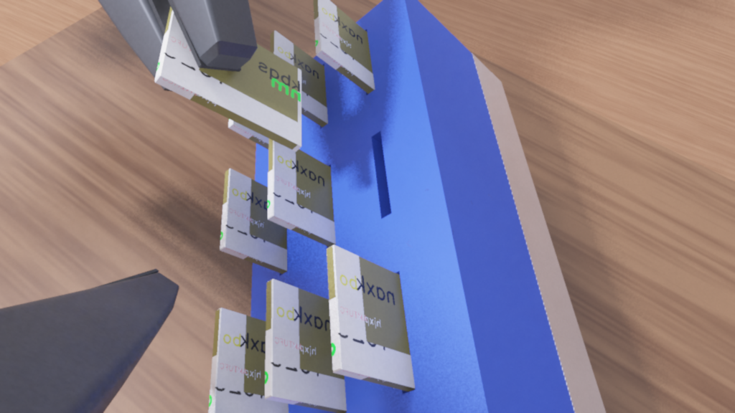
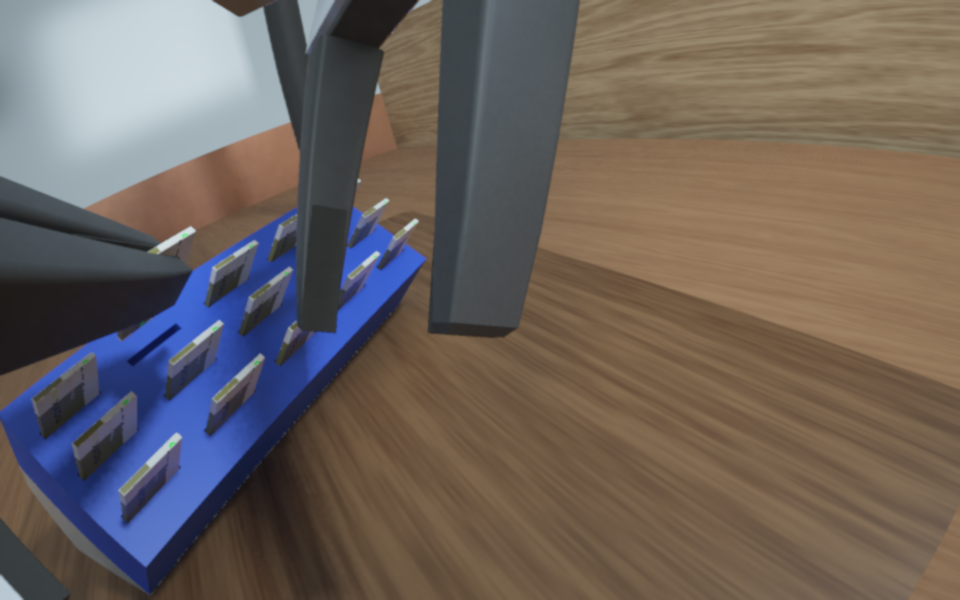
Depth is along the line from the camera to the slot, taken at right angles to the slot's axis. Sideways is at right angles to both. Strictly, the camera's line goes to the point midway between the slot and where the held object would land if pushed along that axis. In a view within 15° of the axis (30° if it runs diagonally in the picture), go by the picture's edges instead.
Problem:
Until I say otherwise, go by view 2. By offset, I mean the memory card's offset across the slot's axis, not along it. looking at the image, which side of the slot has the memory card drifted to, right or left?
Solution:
left

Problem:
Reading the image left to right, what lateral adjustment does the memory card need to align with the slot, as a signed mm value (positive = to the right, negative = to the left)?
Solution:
+3 mm

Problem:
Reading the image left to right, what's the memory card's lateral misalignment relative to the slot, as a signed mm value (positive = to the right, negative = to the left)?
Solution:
-3 mm

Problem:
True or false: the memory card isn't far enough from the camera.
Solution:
True

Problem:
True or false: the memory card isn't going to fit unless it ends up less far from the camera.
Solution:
False

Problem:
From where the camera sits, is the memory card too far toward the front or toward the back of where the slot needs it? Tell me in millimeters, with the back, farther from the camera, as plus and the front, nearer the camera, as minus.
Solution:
-9 mm

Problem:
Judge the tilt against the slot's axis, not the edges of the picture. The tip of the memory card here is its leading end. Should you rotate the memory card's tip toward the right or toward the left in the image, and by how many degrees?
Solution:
Toward the right, 3°

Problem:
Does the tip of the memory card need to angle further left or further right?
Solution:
Further right

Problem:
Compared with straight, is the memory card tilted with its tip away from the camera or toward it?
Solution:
It's tilted with its tip away from the camera.
